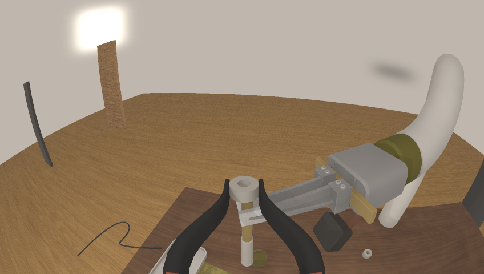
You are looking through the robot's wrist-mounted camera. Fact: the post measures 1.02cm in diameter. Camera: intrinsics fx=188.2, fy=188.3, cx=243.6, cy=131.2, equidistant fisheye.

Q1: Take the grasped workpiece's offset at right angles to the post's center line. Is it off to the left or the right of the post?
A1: left
